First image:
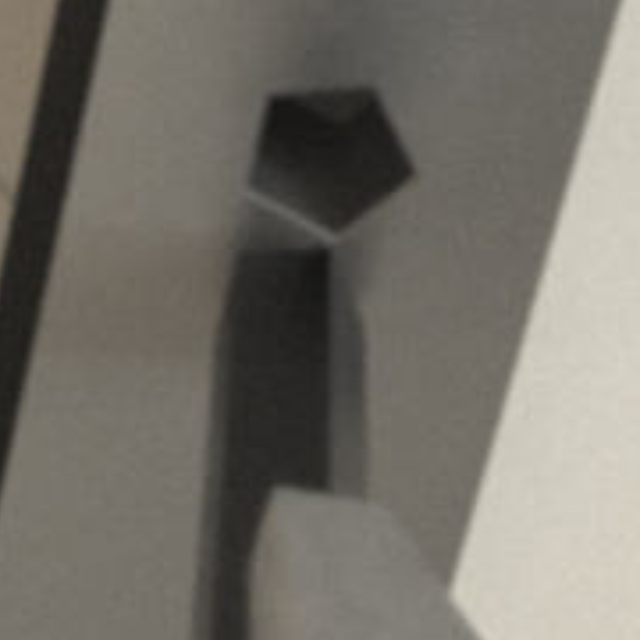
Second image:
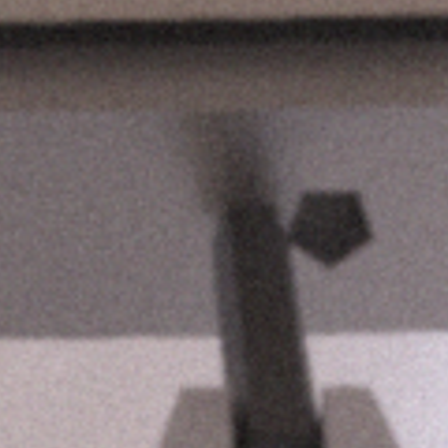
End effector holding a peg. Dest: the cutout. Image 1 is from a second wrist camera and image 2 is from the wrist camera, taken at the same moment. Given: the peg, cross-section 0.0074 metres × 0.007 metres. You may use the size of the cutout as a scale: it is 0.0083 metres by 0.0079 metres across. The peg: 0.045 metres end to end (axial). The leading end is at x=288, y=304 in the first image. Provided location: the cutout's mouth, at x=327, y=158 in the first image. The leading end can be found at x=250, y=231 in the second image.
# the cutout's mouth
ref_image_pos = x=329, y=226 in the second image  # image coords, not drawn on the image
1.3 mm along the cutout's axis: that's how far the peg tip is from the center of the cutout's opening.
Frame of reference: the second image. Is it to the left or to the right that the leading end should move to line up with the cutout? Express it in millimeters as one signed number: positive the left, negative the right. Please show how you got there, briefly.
Leading end at x=250, y=231, cutout at x=329, y=226
Gap along the axis ≈ 1.3 mm
Pushed straight in, it lands at x=250, y=226
Its miss has a component of 79.3 px to the left
Scale that way ≈ 10.53 px/mm
Offset = 79.3 / 10.53 = 7.5 mm
So: -7.5

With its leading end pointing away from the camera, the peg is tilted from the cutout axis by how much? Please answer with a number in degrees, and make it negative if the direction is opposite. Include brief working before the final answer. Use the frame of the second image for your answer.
Leading end at x=250, y=231
30 mm back along its center line: x=270, y=381
If it were straight, that would be at x=256, y=378
The difference has a component of 4.2 px further from the camera
At about 10.9 px/mm, that's 4.2 / 10.9 = 0.4 mm
Its back end leans asin(0.4 / 30) = 1° that way, so its leading end points nearer to the camera
So: -1

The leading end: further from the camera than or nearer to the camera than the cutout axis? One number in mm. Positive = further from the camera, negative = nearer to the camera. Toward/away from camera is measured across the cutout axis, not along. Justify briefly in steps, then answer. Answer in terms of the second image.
The second image: leading end at x=250, y=231, cutout at x=329, y=226
The first image: leading end at x=288, y=304, cutout at x=327, y=158
Let g be the gap along the axis, d the offset away from the second image's camera, and s the offset to the right in the second image
s ≈ -7.5 mm
In the second image it looks -0.5 mm out along the axis: 0.4 g + 0.92 d + 0.05 s = -0.5
In the first image it looks -1.6 mm across the axis (right is positive): 0.99 d + 0.11 s = -1.6
Solving: g = 1.5 mm, d = -0.8 mm
So: -0.8

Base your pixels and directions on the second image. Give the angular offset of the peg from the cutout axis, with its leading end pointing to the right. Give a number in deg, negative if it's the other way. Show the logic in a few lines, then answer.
Leading end at x=250, y=231
30 mm back along its center line: x=270, y=381
If it were straight, that would be at x=256, y=378
The difference has a component of 13.5 px to the right
At about 12.4 px/mm, that's 13.5 / 12.4 = 1.1 mm
Its back end leans asin(1.1 / 30) = 2° that way, so its leading end points to the left
So: -2

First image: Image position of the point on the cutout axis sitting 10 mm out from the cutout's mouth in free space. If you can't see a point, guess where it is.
x=323, y=245

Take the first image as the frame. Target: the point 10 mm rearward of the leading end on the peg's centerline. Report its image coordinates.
x=285, y=391

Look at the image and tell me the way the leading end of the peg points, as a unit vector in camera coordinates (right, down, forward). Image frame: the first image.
[0.15, -0.34, 0.93]

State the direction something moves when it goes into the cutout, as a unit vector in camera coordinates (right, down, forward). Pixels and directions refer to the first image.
[0.16, -0.37, 0.91]

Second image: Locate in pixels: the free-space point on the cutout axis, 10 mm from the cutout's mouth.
x=335, y=270

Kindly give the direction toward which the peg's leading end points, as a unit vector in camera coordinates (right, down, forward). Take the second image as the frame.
[-0.03, -0.27, 0.96]

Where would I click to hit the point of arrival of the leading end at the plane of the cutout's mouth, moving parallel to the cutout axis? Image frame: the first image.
x=289, y=292
